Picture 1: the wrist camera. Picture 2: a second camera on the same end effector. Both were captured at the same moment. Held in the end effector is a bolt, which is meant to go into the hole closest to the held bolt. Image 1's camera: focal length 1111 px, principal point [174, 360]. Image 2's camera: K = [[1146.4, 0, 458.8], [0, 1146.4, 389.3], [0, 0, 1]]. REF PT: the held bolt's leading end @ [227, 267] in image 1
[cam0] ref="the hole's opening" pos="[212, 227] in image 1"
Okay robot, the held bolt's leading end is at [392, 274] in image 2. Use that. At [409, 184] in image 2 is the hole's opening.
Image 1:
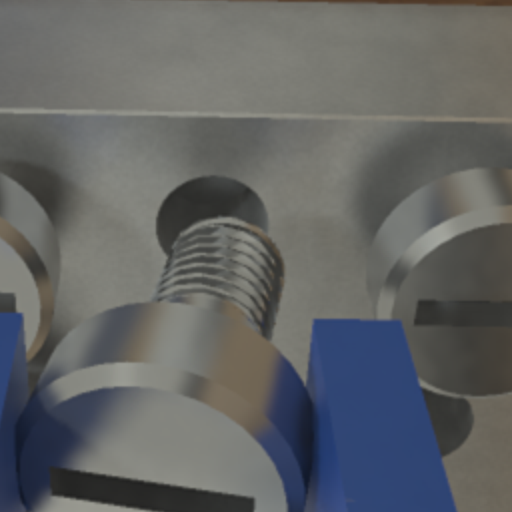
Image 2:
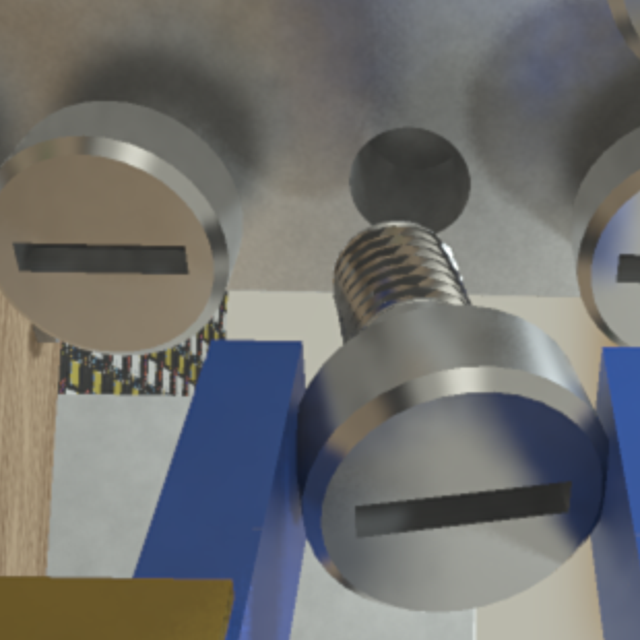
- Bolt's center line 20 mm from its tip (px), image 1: [199, 351]
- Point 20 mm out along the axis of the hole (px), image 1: [215, 299]
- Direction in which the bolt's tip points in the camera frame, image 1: [0.21, -0.57, 0.80]
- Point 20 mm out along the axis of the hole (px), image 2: [403, 254]
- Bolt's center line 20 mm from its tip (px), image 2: [419, 360]
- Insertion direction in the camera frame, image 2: [0.00, -0.58, 0.82]
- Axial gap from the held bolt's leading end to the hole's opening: 18.1 mm
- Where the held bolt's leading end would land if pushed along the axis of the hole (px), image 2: [399, 209]
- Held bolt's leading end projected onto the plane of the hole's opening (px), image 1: [223, 203]
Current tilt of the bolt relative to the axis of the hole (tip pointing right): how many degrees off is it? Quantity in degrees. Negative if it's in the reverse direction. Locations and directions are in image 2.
-11.5
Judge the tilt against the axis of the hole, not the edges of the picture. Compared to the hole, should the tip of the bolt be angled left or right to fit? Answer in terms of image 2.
Right.
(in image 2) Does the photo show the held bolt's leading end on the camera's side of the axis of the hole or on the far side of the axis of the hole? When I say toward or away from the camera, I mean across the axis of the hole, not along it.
Far side
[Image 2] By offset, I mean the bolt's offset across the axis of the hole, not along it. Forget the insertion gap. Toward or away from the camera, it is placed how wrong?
Too far away from the camera
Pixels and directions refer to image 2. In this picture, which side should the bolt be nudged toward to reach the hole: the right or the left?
It should be nudged toward the right.
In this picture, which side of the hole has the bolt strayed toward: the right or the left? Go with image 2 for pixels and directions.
It has strayed toward the left.
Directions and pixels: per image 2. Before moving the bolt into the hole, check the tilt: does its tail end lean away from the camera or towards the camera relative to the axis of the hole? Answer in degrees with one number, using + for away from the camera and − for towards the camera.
-1.4
